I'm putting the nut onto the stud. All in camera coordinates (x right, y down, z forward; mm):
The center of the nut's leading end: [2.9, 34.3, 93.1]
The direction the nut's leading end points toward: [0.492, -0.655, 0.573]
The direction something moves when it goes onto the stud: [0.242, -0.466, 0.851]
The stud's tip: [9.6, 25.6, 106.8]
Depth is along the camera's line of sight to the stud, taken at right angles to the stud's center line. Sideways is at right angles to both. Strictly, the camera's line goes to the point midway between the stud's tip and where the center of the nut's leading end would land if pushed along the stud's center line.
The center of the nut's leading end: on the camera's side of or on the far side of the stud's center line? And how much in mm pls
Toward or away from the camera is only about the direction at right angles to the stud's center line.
1 mm to the far side
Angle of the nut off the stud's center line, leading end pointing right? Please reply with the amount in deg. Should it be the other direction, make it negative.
13
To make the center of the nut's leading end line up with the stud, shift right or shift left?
Right
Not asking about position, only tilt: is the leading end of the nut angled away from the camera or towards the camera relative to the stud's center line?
Towards
